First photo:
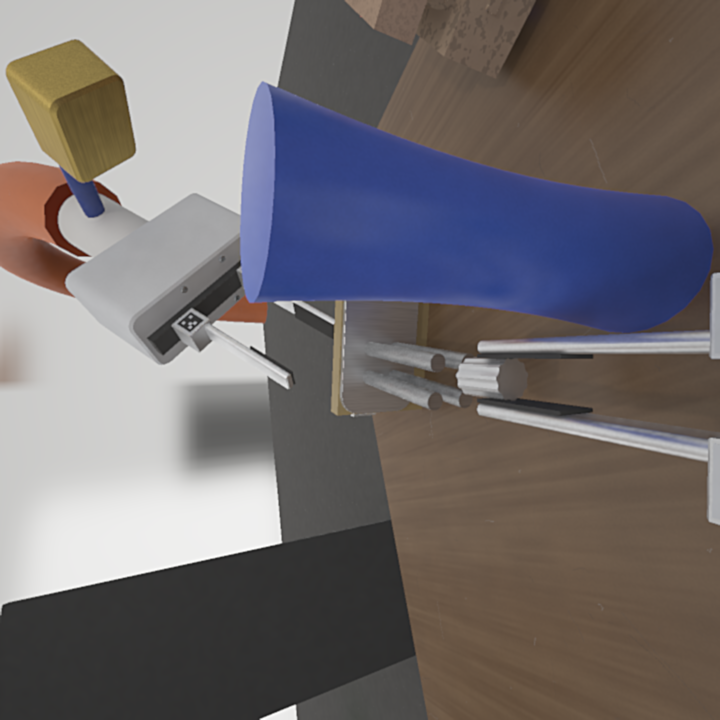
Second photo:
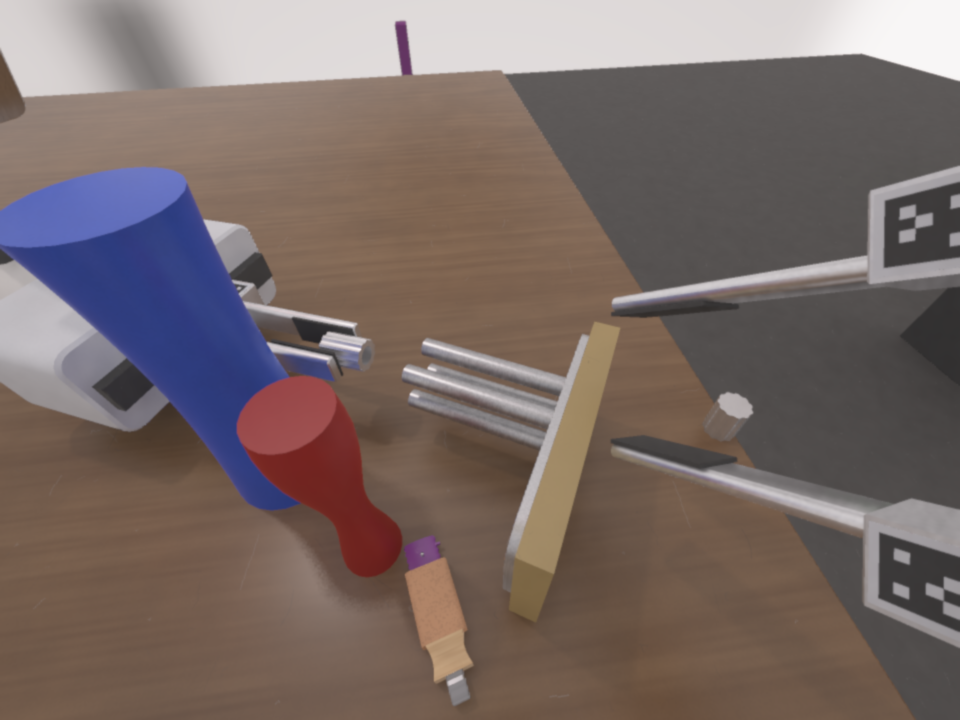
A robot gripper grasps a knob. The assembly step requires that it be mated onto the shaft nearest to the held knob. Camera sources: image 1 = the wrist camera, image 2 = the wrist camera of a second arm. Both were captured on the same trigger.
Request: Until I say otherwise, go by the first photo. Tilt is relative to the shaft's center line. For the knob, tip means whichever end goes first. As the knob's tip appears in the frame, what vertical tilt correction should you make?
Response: Tip tilted up
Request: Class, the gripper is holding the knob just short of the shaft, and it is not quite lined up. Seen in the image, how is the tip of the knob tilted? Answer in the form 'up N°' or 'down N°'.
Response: down 6°
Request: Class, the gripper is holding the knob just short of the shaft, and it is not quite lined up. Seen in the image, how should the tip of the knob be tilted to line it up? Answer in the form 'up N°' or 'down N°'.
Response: up 6°
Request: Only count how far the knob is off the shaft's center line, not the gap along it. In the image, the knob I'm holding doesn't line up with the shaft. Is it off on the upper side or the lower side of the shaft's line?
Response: lower
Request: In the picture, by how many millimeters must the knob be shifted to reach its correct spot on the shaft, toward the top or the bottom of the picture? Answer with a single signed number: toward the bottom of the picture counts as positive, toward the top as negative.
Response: -3 mm
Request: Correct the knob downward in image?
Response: No
